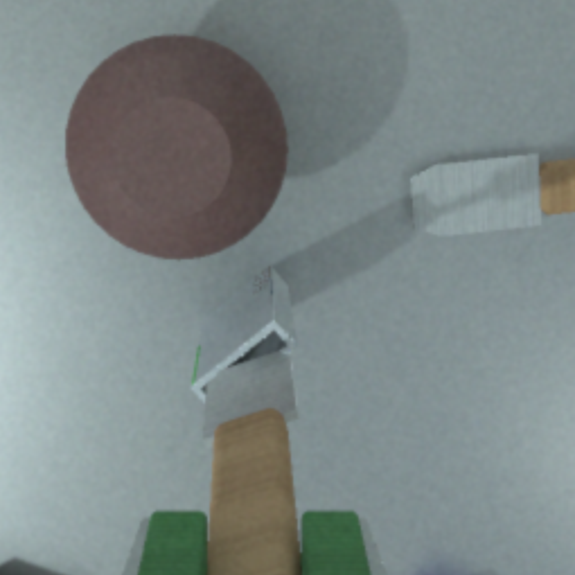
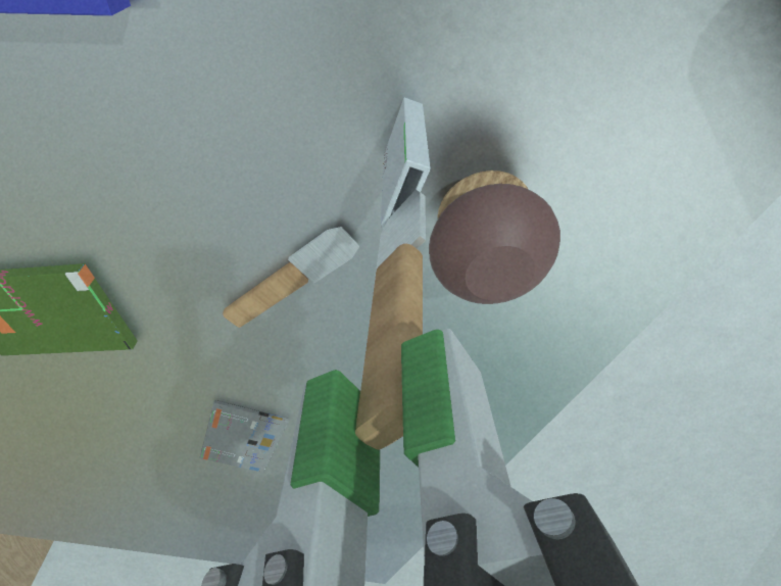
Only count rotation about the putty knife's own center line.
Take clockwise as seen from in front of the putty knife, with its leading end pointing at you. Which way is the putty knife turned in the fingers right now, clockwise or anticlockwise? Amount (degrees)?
20° clockwise

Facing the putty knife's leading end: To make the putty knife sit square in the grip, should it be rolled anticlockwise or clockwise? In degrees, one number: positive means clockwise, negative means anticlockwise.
-20

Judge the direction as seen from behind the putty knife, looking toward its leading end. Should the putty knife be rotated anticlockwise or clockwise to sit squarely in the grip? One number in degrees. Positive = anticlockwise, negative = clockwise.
-20
